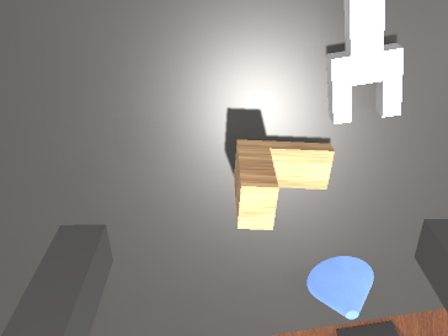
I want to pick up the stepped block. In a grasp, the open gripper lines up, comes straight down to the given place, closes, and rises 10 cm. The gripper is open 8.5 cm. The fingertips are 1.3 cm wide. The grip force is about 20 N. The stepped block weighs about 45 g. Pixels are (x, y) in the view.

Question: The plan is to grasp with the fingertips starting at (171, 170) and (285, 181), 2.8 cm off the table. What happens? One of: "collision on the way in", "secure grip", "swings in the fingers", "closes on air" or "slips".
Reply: secure grip
